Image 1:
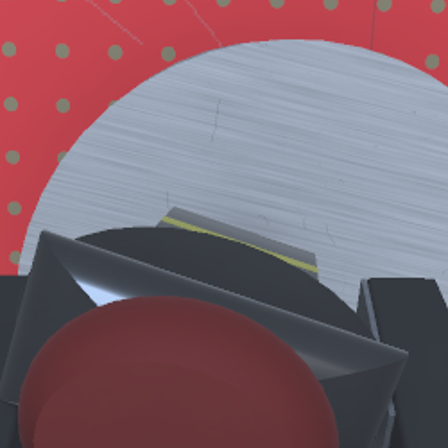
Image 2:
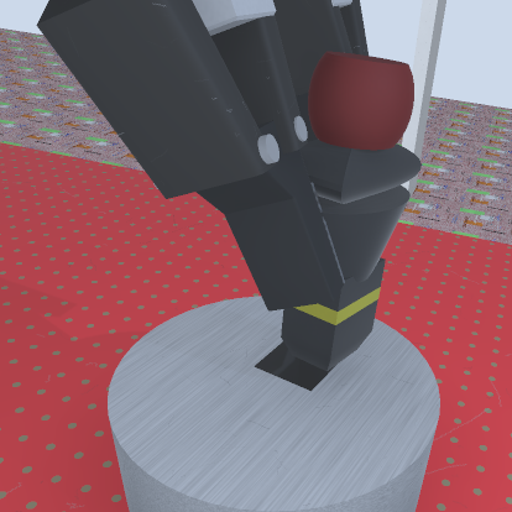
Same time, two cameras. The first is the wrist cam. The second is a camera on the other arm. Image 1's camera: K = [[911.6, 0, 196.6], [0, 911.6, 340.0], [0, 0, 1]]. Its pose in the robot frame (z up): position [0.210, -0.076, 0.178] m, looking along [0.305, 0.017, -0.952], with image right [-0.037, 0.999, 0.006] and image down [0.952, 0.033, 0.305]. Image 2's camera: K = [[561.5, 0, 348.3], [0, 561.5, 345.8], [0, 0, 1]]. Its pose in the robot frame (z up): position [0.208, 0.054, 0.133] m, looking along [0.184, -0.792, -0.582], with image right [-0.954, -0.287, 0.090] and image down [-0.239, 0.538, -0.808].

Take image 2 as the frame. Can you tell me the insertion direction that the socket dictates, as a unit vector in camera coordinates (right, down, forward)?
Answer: [-0.09, 0.81, 0.58]
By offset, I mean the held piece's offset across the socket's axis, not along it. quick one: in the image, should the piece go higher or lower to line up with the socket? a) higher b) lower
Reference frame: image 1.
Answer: b
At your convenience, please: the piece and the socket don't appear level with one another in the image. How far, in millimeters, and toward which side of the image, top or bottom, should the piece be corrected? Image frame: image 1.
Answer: Toward the bottom, 6.6 mm
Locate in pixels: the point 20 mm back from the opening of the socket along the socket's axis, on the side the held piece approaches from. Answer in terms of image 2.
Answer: (308, 297)
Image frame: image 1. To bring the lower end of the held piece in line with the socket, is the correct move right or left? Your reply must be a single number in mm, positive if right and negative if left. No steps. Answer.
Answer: -3.0
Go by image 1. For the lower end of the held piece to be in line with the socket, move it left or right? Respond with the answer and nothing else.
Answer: Left
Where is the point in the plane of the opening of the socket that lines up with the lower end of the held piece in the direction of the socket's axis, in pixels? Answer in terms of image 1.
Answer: (228, 264)
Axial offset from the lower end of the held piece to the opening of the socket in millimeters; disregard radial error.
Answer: 5.4 mm
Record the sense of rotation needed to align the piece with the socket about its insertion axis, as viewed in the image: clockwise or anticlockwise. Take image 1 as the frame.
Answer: anticlockwise
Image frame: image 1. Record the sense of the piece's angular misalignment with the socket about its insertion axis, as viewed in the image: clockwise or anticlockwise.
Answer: clockwise
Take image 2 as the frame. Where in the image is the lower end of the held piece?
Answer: (325, 352)
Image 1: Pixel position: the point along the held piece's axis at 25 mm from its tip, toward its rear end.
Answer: (217, 311)
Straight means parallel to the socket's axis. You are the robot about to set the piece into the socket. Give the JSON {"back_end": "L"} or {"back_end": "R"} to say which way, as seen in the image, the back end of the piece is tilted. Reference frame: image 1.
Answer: {"back_end": "L"}
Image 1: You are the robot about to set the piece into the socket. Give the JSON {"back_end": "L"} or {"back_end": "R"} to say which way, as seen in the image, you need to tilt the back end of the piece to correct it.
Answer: {"back_end": "R"}
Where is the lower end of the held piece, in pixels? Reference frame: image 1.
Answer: (230, 271)
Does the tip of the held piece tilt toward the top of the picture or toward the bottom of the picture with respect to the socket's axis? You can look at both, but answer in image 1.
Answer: Down
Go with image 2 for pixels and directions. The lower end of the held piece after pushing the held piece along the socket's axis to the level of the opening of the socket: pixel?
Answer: (324, 367)
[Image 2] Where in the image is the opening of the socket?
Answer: (305, 356)
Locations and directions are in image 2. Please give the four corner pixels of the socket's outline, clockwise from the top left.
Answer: (253, 366), (300, 326), (353, 346), (311, 391)
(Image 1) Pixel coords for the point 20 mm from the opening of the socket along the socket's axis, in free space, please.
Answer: (212, 340)
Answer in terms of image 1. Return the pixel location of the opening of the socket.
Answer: (210, 303)
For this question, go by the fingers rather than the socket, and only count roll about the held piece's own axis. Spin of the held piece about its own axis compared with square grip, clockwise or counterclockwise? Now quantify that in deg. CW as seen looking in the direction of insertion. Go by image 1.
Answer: Clockwise, 17°
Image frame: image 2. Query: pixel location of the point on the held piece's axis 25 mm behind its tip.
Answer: (337, 270)
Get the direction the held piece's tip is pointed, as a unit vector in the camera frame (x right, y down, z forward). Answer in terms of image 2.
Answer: [-0.14, 0.86, 0.50]
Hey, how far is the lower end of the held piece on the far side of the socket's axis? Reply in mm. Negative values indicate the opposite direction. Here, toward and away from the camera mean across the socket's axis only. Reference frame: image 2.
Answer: -4.6
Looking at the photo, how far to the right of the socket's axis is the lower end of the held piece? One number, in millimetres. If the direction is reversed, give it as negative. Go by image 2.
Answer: 5.6
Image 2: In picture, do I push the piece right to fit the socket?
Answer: No
